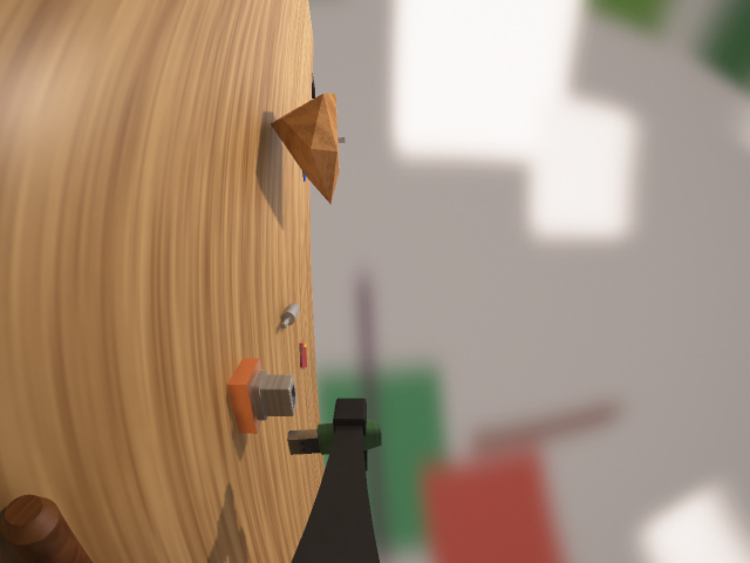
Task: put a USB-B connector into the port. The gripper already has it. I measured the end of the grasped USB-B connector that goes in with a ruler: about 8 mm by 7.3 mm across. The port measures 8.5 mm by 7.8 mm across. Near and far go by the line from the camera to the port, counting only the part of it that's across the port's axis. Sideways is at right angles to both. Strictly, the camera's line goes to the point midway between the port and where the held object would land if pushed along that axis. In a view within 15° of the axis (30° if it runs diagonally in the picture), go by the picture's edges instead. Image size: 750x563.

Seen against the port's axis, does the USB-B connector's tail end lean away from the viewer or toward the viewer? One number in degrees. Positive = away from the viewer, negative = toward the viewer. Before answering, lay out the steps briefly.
If it were straight, the USB-B connector would be seen about 78° from end-on
It's seen about 83° from end-on
Its tail end leans 83 - 78 = 5° away from the viewer, so its tip points toward the viewer
=> 5
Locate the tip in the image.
[289, 441]
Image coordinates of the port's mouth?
[293, 395]
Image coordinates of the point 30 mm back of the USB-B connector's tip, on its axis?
[363, 435]
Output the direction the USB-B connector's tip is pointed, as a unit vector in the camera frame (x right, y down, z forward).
[-0.98, 0.07, -0.16]
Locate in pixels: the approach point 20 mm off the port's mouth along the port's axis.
[337, 394]
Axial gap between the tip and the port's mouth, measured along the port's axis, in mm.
0.5 mm
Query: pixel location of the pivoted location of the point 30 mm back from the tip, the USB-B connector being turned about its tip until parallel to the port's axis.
[364, 439]
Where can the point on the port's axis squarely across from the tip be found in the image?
[294, 395]
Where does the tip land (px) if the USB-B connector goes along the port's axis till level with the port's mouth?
[287, 441]
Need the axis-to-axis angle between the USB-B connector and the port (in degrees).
6°
